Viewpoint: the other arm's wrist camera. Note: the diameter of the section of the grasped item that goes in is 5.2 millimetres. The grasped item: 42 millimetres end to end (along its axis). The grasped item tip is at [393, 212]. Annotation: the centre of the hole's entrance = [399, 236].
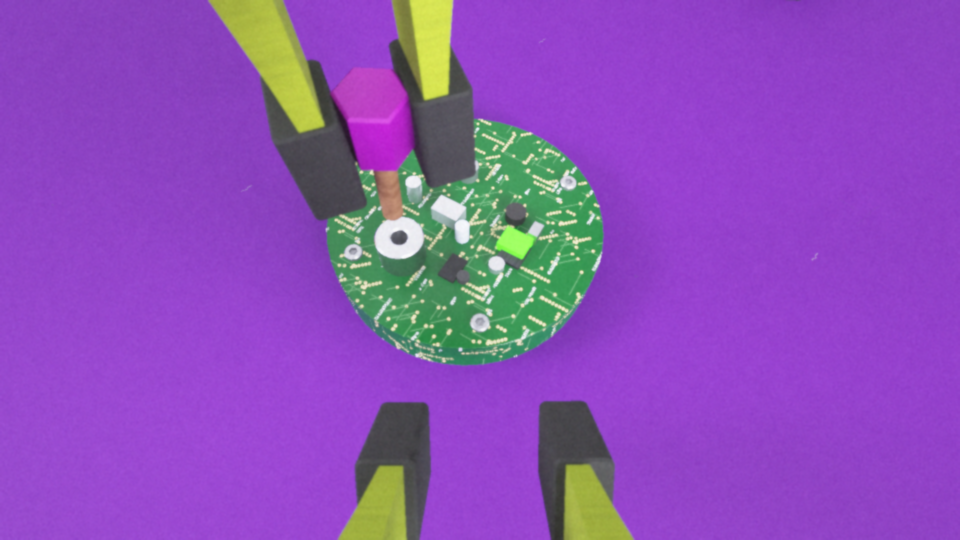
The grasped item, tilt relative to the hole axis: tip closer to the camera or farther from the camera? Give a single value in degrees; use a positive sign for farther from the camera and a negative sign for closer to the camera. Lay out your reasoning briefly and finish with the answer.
If it were straight, the grasped item would be seen about 36° from end-on
It's seen about 29° from end-on
Its top leans 36 - 29 = 7° closer to the camera, so its tip points farther from the camera
So: +7
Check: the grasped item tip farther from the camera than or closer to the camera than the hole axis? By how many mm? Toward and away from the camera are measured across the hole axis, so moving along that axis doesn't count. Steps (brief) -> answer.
Tip at [393, 212], hole at [399, 236]
Gap along the axis ≈ 23.9 mm
Pushed straight in, it lands at [403, 259]
Its miss has a component of 23.9 px closer to the camera
Scale that way ≈ 2.82 px/mm
Offset = 23.9 / 2.82 = 8.5 mm
So: Closer, 8.5 mm
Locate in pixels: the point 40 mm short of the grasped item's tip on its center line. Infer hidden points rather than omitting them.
[372, 101]
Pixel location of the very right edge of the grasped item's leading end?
[401, 211]
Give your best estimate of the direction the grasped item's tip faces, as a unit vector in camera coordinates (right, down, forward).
[-0.08, 0.37, 0.93]
